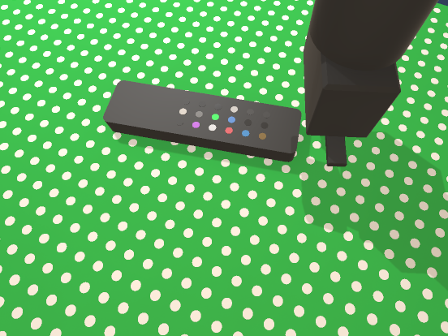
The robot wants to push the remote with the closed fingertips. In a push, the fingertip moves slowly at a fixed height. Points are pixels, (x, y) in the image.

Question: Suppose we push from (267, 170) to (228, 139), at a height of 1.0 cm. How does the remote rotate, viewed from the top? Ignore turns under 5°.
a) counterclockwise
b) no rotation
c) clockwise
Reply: a
